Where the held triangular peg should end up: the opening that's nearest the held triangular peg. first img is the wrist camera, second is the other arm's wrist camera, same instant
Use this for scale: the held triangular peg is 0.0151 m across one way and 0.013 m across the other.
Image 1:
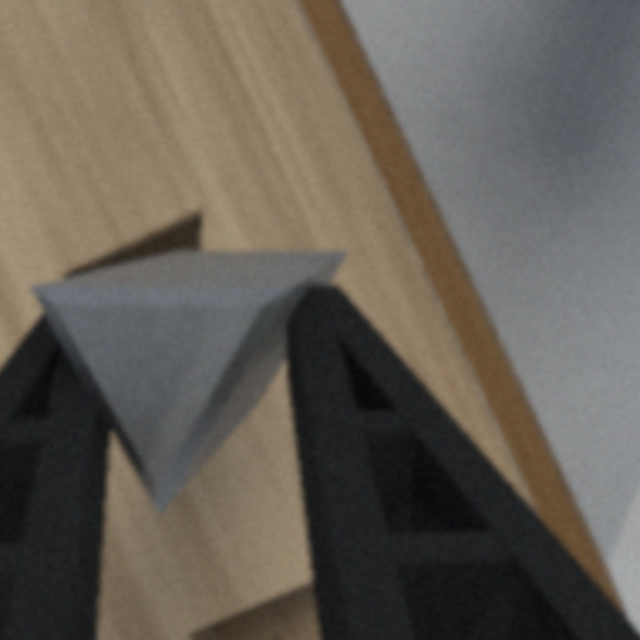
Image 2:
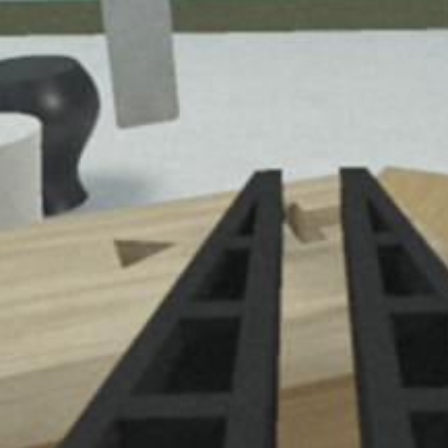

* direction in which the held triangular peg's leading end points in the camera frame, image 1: [0.17, -0.05, 0.98]
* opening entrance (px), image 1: (150, 283)
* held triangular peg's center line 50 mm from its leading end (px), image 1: (171, 356)

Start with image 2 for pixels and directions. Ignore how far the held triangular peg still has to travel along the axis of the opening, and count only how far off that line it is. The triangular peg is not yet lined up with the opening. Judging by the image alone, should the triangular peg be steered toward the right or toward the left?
Toward the left
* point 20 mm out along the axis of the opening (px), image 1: (113, 296)
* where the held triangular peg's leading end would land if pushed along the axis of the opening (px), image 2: (155, 222)
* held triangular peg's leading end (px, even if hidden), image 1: (264, 299)

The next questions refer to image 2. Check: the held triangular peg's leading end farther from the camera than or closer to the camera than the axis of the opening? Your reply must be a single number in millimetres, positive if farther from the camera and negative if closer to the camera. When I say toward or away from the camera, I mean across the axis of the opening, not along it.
+14.2

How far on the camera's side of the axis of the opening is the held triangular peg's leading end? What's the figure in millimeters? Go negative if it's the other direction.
-14.2
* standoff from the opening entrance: 26.3 mm

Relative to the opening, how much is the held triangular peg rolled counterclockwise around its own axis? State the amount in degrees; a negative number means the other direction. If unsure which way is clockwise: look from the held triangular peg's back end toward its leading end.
-25
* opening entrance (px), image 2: (139, 249)

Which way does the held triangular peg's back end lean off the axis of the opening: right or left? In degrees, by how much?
0 degrees
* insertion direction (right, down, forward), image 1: [0.17, -0.05, 0.98]
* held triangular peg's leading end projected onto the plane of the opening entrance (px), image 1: (291, 282)
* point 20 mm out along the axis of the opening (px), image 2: (129, 168)
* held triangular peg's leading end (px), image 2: (144, 121)

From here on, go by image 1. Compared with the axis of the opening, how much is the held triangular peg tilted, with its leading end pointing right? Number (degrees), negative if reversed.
0

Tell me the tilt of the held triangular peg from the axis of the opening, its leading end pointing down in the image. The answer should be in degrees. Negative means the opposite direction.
0
